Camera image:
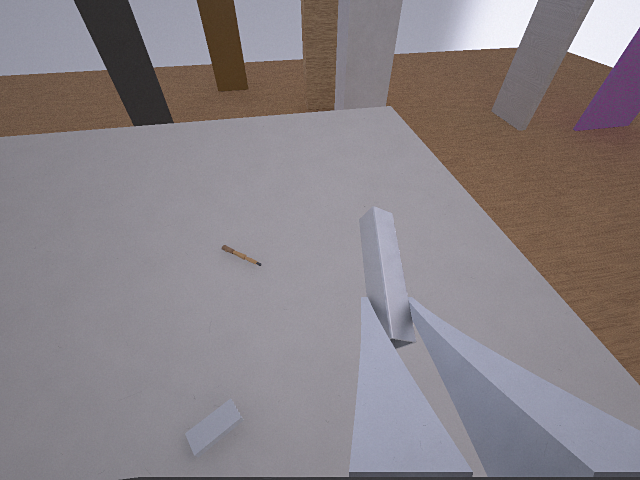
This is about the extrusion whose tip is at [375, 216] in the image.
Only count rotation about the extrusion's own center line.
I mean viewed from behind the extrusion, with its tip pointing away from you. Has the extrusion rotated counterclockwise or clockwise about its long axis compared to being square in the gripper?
Clockwise
